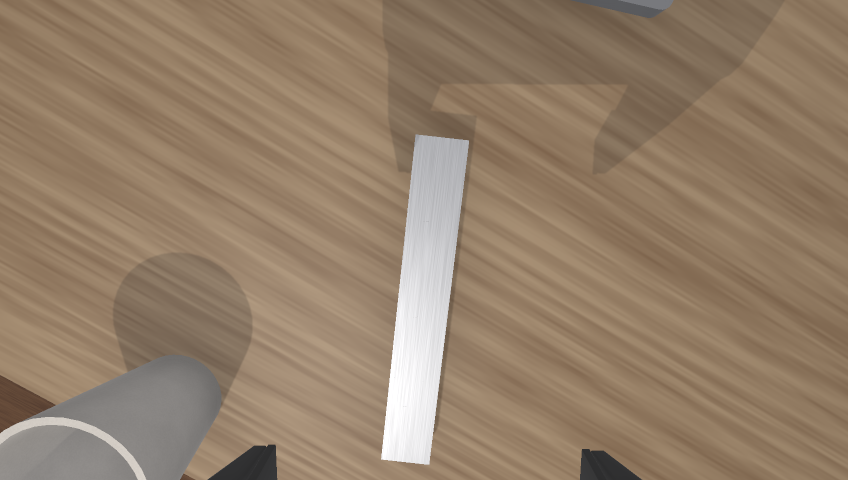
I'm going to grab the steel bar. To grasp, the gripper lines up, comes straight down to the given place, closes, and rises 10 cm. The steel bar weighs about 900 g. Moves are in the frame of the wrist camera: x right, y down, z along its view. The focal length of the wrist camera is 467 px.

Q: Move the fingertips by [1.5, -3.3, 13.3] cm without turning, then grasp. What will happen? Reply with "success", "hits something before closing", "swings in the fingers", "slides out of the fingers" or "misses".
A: success

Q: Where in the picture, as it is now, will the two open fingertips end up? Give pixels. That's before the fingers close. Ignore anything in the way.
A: [376, 296] and [527, 298]
